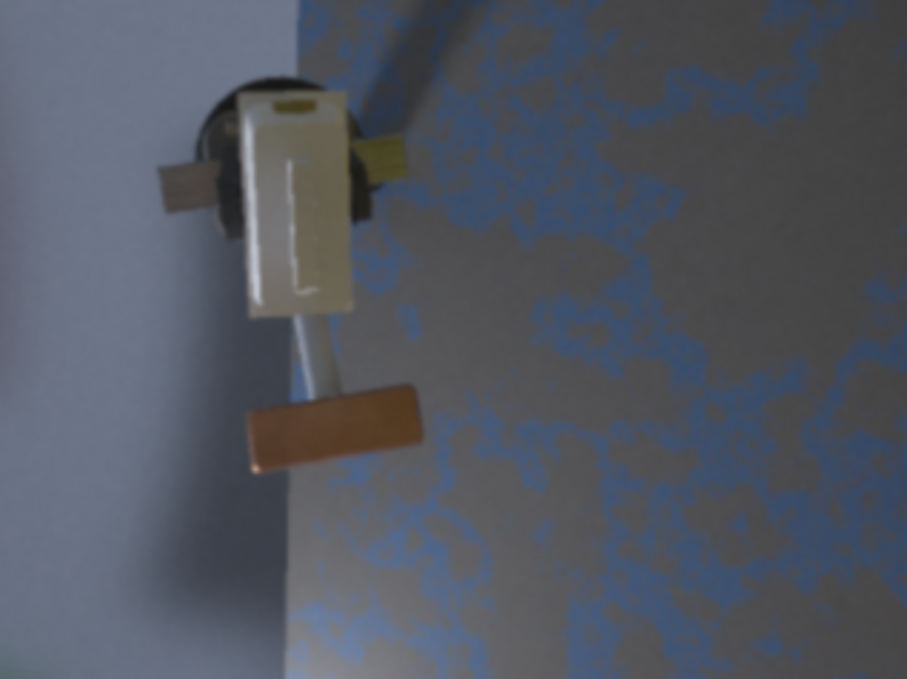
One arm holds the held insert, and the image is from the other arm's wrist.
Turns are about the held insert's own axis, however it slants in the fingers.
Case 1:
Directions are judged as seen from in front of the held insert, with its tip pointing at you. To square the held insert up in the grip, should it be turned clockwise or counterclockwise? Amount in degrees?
Counterclockwise, 6 degrees
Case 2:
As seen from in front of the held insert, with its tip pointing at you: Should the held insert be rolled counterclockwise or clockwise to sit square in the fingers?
Counterclockwise
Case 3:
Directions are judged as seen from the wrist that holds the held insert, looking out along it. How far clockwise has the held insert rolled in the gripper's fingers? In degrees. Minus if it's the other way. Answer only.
-6
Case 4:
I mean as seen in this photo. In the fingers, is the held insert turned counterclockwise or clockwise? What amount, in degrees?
Clockwise, 6 degrees
